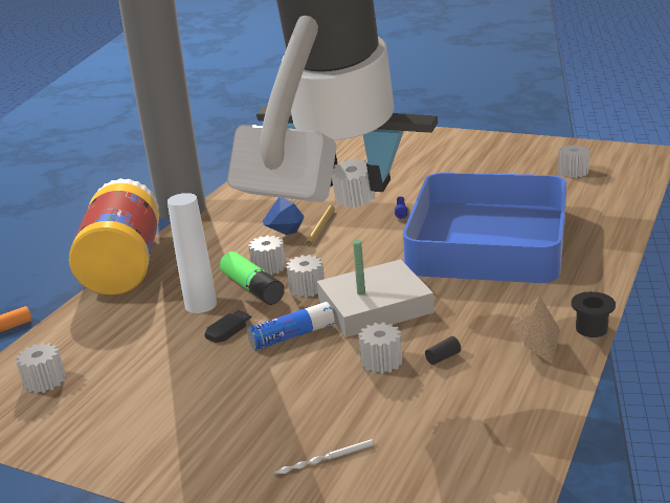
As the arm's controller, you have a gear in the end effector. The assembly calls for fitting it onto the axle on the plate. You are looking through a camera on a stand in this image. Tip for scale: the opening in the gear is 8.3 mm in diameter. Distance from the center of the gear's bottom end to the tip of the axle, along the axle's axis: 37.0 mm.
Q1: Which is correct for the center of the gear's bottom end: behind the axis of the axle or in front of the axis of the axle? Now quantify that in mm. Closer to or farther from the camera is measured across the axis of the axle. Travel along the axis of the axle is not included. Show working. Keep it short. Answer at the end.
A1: Leading end at [355, 196], axle at [357, 241]
Gap along the axis ≈ 37.0 mm
Pushed straight on, it lands at [359, 241]
Its miss has a component of 0.1 px toward the viewer
Scale that way ≈ 0.62 px/mm
Offset = 0.1 / 0.62 = 0.2 mm
=> 0.2 mm in front
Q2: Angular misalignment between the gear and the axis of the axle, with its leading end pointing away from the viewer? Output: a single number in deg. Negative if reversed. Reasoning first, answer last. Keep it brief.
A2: If it were straight, the gear would be seen about 65° from end-on
It's seen about 57° from end-on
Its top leans 65 - 57 = 8° toward the viewer, so its leading end points away from the viewer
=> +8
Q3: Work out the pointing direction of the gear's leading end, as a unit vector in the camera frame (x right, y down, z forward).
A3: [0.15, 0.79, 0.59]
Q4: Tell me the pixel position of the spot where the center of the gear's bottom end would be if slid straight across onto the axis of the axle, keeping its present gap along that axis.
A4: [353, 196]
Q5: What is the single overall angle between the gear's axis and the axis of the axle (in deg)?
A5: 9
